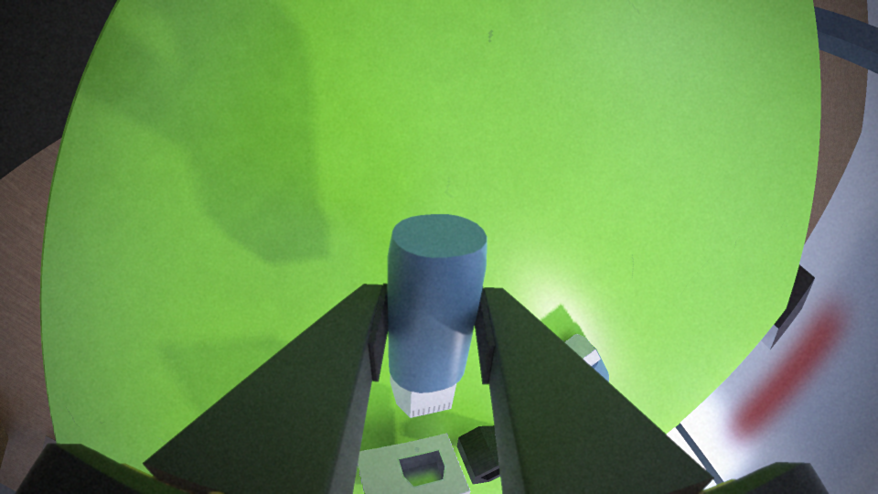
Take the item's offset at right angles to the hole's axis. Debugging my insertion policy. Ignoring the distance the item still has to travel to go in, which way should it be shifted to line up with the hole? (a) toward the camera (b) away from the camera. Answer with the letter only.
a
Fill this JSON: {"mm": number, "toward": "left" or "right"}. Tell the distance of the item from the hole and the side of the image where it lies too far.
{"mm": 2.5, "toward": "left"}
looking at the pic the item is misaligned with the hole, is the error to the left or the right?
to the left
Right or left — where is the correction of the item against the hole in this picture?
Right
